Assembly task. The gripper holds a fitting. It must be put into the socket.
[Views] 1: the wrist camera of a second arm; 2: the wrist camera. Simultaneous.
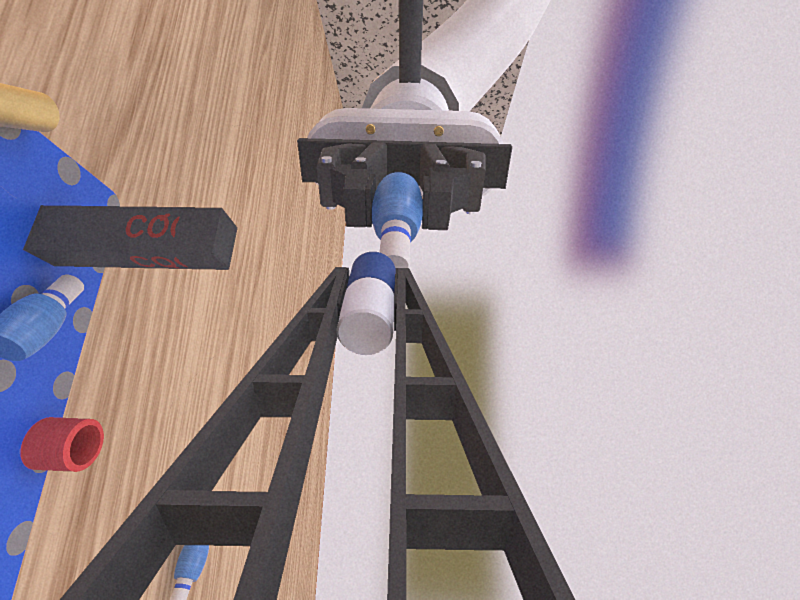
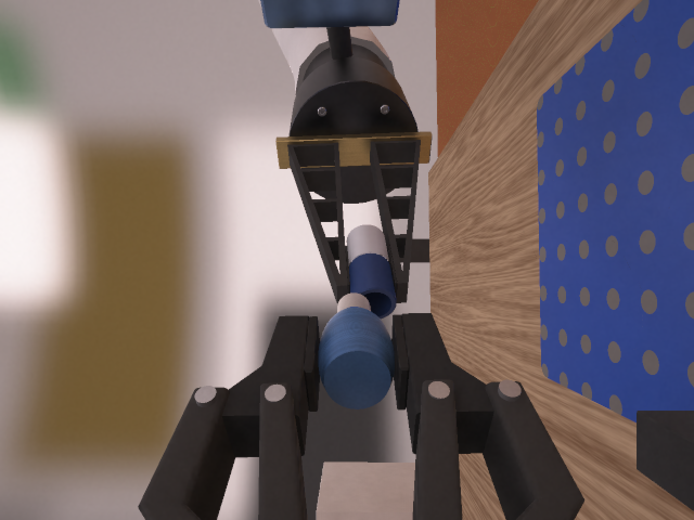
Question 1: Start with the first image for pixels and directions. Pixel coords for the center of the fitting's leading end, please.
(393, 265)
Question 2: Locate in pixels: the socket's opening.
(373, 271)
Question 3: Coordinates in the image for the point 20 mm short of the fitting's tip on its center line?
(396, 227)
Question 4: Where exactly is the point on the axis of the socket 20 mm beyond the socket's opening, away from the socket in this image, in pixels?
(376, 248)
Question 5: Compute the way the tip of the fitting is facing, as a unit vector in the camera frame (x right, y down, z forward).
[-0.04, 0.79, -0.62]
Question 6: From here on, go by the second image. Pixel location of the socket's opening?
(373, 305)
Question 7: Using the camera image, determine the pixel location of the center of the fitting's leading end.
(353, 307)
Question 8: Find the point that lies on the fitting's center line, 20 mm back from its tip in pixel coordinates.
(355, 334)
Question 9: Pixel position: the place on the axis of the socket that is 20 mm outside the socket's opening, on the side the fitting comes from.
(379, 350)
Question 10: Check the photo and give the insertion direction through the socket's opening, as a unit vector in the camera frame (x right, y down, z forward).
[-0.04, -0.63, 0.78]
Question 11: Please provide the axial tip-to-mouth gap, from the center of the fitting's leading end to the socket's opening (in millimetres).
2.1
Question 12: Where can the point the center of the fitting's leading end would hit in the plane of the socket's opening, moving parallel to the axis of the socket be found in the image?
(353, 303)
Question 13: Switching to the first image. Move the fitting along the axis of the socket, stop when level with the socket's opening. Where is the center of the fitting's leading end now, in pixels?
(393, 268)
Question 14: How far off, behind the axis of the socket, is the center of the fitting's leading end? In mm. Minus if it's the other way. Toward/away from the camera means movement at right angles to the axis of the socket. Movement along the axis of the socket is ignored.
-2.1
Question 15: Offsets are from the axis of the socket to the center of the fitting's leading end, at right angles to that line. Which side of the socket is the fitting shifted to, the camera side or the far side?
The camera side, 2.1 mm.
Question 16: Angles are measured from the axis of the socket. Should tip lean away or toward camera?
toward
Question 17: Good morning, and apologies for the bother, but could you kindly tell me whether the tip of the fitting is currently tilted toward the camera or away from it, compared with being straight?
Away
